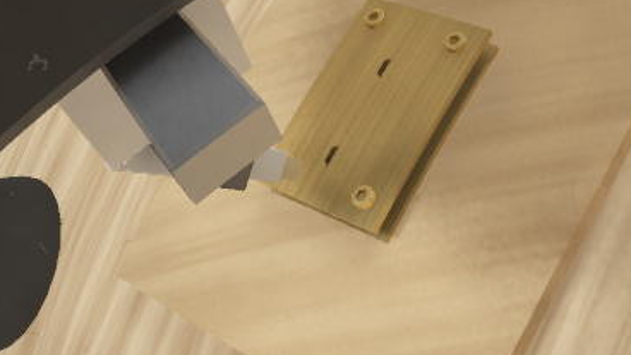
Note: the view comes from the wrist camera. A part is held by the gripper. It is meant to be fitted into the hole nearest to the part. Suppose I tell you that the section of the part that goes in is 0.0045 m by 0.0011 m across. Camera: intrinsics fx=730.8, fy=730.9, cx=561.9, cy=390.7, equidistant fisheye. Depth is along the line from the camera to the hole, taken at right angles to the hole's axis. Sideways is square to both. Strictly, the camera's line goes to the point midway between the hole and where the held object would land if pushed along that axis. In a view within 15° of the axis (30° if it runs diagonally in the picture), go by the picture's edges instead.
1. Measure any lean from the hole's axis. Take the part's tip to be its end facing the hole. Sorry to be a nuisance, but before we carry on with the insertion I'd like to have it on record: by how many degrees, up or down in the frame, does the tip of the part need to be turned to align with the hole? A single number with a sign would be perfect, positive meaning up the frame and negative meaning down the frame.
-18°
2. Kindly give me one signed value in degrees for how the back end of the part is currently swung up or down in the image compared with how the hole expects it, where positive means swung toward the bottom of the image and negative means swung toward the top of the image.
+18°
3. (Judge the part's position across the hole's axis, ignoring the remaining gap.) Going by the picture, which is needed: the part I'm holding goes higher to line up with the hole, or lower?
higher
